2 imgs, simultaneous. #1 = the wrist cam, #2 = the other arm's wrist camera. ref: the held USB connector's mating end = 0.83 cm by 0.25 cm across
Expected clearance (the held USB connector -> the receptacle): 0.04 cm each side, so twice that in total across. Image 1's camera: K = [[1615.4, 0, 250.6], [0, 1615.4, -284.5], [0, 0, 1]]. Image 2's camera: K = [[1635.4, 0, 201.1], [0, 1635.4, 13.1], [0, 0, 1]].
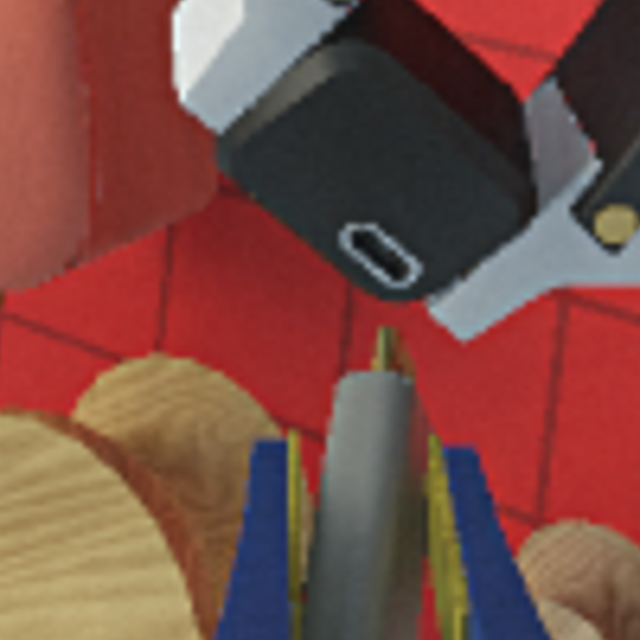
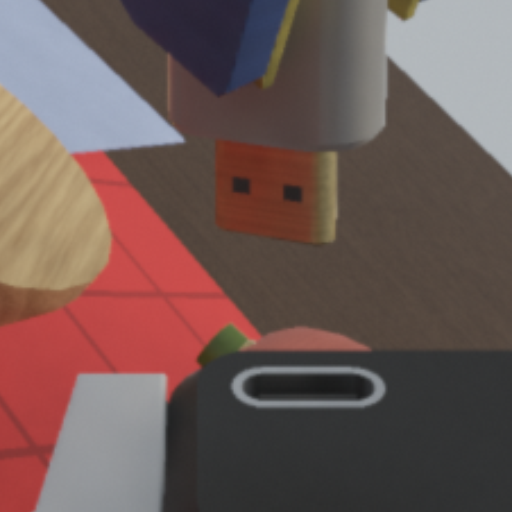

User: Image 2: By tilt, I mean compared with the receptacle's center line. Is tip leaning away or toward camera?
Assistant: toward
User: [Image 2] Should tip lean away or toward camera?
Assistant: away
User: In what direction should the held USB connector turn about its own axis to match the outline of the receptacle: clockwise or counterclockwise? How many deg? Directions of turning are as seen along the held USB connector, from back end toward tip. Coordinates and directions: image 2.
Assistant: 28° counterclockwise
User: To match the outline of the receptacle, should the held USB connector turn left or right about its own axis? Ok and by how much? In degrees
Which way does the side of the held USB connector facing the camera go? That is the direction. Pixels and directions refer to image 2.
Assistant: 28° right
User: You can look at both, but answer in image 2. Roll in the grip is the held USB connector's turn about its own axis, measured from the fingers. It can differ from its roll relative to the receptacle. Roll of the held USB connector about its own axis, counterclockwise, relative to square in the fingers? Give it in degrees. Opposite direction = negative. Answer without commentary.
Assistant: 19
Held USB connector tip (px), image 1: [397, 351]
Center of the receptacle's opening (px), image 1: [380, 254]
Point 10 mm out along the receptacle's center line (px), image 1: [381, 323]
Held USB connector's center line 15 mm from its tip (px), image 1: [378, 486]
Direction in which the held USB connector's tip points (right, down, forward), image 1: [0.20, -0.53, 0.83]
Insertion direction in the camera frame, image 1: [0.06, -0.41, 0.91]
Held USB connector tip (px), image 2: [274, 233]
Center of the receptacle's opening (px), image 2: [308, 387]
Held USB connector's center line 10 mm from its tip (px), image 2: [275, 83]
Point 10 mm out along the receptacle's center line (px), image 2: [312, 258]
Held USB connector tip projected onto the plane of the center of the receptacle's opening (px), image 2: [271, 386]
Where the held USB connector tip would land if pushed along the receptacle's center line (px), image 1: [395, 267]
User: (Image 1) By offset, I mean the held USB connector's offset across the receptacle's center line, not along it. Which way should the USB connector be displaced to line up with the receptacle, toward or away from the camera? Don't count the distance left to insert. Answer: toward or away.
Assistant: toward
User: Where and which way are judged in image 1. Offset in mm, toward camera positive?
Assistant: -1.9 mm
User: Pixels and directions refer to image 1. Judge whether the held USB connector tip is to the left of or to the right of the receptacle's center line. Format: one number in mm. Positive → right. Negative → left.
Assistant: 1.6
